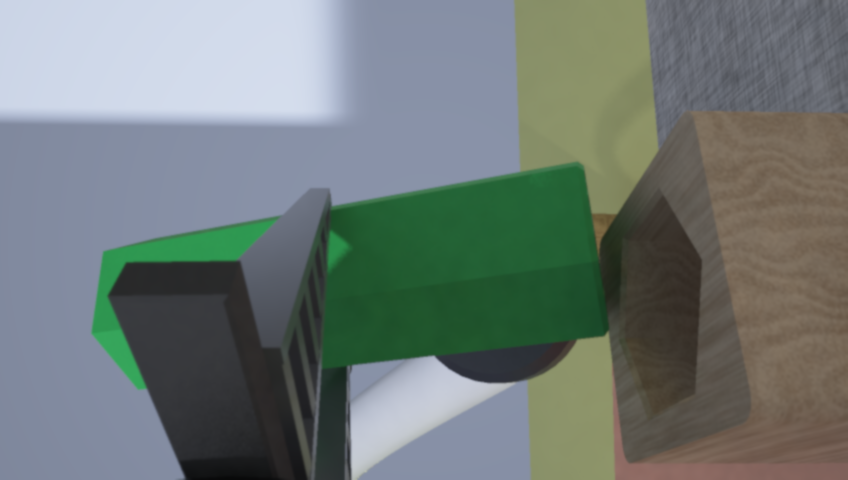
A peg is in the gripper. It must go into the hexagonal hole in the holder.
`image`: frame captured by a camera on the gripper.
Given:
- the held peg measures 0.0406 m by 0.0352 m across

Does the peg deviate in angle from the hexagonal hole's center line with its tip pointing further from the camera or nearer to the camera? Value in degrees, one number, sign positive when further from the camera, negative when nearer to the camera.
-17
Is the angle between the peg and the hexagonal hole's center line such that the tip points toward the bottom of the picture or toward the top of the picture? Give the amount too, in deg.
9° up
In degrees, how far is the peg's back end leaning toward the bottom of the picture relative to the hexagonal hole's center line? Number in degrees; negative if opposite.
9
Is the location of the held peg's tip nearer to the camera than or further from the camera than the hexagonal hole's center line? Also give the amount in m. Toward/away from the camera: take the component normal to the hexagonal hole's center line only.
0.0173 m further
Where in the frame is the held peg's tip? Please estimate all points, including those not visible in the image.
(596, 243)
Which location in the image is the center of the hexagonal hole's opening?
(653, 306)
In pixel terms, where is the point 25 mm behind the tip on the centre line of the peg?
(482, 260)
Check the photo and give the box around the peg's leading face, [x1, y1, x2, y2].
[583, 166, 609, 325]
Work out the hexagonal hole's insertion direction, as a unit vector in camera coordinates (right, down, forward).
[1.00, 0.01, 0.03]
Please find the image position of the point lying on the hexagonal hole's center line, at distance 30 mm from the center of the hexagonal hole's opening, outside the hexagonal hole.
(494, 305)
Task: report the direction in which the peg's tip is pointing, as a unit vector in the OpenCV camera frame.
[0.95, -0.15, -0.25]
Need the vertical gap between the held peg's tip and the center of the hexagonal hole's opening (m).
0.0058
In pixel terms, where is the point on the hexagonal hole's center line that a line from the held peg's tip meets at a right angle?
(622, 305)
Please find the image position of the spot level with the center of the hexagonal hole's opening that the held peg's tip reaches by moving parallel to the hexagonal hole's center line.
(623, 243)
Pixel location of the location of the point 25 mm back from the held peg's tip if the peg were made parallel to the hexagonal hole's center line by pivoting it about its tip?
(479, 242)
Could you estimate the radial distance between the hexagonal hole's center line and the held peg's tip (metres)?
0.0213
